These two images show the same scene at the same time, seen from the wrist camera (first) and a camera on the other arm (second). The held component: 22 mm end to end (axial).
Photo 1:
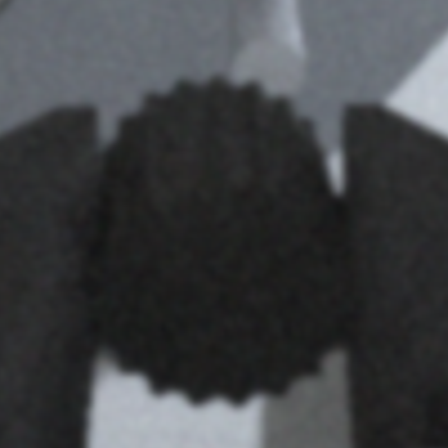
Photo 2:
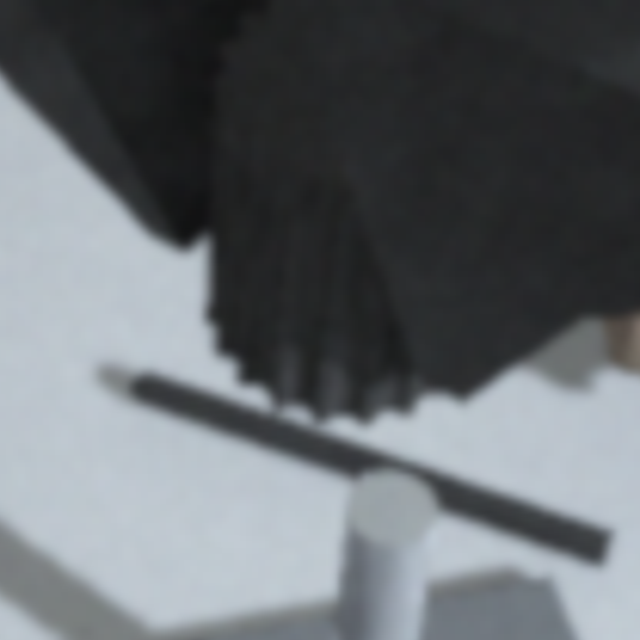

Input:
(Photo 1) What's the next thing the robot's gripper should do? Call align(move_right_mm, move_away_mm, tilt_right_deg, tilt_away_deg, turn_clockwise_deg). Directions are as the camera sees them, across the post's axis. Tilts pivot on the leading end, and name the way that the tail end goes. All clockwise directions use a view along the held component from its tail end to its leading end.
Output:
align(4.8, -1.7, -2, 0, 0)

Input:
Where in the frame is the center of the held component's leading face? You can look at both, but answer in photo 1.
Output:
(213, 175)

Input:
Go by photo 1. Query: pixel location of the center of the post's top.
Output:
(268, 72)

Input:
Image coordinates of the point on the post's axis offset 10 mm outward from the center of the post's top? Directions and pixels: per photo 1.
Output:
(271, 111)

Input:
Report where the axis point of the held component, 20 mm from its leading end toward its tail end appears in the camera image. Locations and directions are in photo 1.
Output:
(223, 290)

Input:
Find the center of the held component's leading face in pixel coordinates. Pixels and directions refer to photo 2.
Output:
(338, 316)

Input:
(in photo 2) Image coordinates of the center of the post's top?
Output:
(391, 508)

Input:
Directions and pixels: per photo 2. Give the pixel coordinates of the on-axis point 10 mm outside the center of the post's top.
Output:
(402, 425)

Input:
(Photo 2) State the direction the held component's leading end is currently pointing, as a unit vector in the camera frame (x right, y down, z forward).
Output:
[0.01, 0.71, 0.71]

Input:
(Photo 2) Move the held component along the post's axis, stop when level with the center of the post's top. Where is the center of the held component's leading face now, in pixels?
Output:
(325, 491)

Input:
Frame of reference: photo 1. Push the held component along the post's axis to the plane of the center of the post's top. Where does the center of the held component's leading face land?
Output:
(216, 90)
